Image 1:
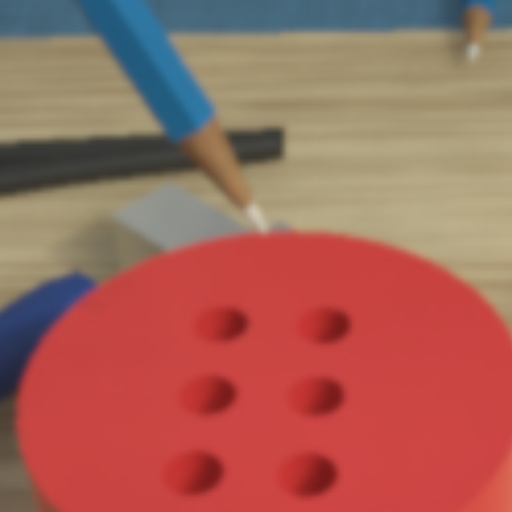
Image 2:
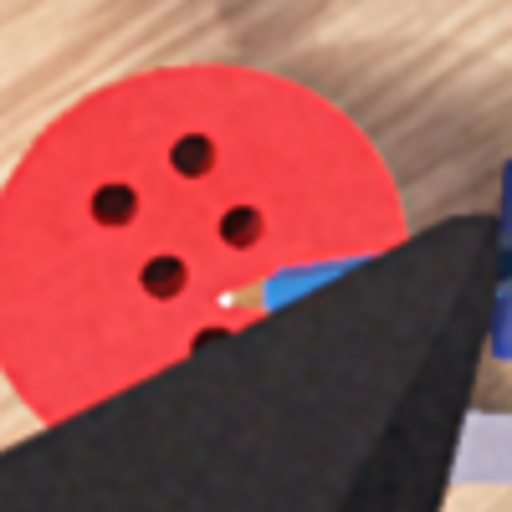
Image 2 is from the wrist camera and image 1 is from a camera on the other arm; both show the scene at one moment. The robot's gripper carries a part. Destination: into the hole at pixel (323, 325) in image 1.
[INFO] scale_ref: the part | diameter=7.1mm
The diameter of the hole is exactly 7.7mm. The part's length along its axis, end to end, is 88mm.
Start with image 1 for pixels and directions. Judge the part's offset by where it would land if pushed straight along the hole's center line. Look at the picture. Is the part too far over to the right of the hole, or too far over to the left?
left

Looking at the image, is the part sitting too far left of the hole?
Yes

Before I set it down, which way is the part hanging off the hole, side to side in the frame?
Left

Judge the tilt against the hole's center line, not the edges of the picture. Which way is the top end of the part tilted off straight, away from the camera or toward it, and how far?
Away from the camera, 8 degrees

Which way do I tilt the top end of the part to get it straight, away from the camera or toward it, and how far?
Toward the camera, 8 degrees

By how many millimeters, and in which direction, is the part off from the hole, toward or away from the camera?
9.5 mm toward the camera

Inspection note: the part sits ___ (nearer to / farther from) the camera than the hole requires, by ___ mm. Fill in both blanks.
Nearer to, 9.5 mm

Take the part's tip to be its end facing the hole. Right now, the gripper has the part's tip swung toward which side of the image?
Right
